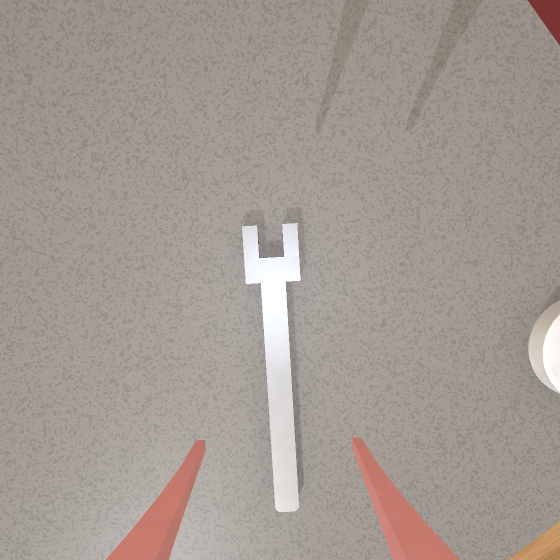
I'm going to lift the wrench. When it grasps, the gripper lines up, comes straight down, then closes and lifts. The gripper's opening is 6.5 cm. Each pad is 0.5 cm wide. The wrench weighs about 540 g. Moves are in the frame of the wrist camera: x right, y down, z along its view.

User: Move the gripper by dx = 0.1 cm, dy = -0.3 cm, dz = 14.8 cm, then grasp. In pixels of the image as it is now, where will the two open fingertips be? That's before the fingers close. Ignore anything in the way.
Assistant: (242, 361) and (318, 360)

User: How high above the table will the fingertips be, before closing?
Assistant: 0.6 cm

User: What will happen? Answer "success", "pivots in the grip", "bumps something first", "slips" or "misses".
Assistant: success
